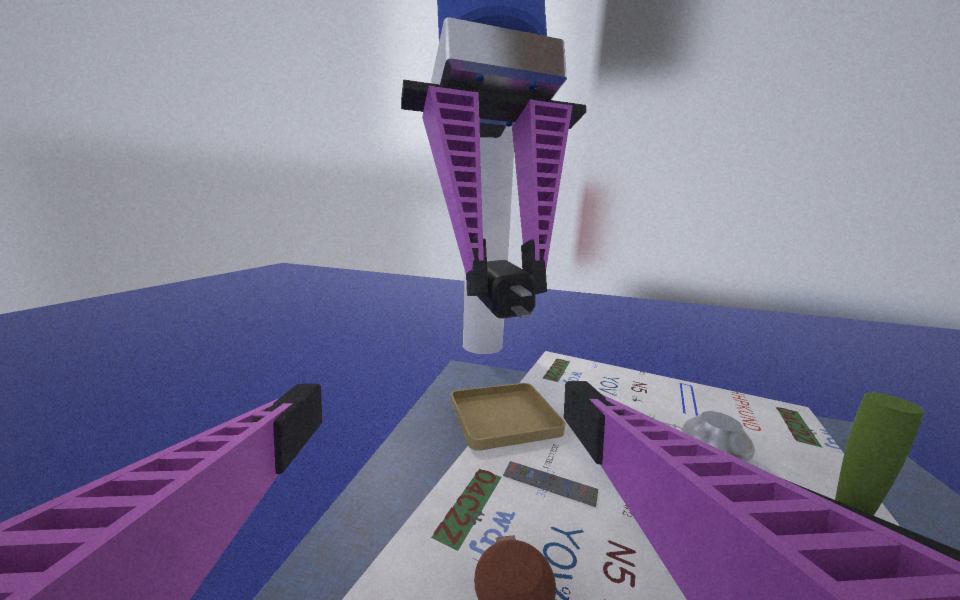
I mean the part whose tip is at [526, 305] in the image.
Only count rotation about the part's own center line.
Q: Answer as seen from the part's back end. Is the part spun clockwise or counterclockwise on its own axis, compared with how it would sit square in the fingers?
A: Clockwise

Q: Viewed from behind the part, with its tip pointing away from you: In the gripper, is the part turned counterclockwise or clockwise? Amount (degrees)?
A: Clockwise, 6°

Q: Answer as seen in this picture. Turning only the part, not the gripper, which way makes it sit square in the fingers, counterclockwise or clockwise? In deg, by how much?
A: Clockwise, 6°
